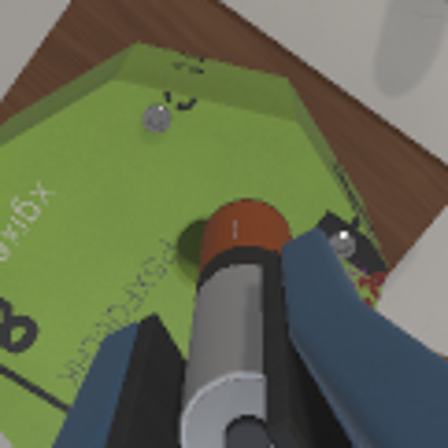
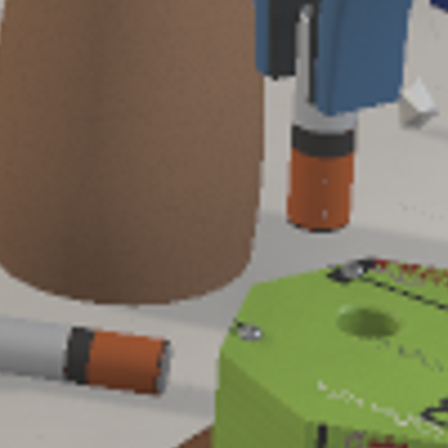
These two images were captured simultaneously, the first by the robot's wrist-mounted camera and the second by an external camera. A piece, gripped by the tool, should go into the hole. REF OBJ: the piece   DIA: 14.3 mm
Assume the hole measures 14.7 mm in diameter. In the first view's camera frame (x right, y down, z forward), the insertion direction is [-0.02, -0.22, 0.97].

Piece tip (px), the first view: [247, 239]
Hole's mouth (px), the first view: [213, 254]
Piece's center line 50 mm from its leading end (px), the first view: [247, 434]
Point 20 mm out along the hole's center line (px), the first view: [210, 306]
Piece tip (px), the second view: [318, 220]
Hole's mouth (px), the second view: [368, 321]
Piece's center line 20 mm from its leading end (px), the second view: [323, 138]
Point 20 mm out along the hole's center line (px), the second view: [375, 241]
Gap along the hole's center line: 21.6 mm
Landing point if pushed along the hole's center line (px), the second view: [310, 306]
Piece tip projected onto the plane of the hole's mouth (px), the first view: [246, 191]
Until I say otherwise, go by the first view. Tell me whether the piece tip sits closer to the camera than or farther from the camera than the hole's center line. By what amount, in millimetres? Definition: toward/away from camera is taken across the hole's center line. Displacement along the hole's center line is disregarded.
Closer, 12.8 mm
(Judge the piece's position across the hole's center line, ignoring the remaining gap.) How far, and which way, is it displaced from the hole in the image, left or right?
5.7 mm right
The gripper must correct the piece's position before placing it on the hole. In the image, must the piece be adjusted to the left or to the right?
To the left
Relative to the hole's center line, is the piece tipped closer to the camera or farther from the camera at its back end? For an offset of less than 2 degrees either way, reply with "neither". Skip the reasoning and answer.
neither
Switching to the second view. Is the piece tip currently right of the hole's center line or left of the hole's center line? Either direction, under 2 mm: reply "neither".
Left
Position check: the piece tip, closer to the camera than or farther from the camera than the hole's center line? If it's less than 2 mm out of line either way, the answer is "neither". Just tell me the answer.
Farther
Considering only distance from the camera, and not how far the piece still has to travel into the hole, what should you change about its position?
Move it closer to the camera
